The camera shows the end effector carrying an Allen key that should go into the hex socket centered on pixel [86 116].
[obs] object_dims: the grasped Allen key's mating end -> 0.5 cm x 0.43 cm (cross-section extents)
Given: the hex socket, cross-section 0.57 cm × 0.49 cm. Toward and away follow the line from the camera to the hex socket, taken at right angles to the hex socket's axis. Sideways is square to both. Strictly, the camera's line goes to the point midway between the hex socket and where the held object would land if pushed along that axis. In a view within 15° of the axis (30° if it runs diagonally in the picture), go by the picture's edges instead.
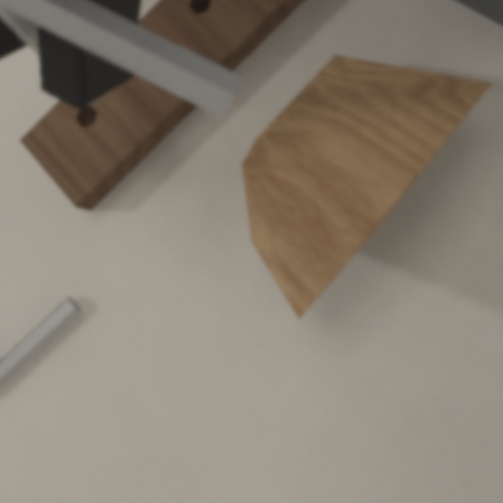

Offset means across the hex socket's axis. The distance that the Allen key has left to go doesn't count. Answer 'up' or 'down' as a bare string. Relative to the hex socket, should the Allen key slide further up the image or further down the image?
down
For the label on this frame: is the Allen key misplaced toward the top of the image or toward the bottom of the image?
Top
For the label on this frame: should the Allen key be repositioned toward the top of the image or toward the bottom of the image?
Bottom
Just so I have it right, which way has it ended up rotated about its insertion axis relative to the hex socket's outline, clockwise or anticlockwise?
Anticlockwise
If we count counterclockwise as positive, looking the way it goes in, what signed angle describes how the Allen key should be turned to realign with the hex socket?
-19°
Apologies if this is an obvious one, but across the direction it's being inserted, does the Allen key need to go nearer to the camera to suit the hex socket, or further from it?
further
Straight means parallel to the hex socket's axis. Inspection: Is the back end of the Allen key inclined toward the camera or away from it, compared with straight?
The back end is inclined 13° toward the camera.
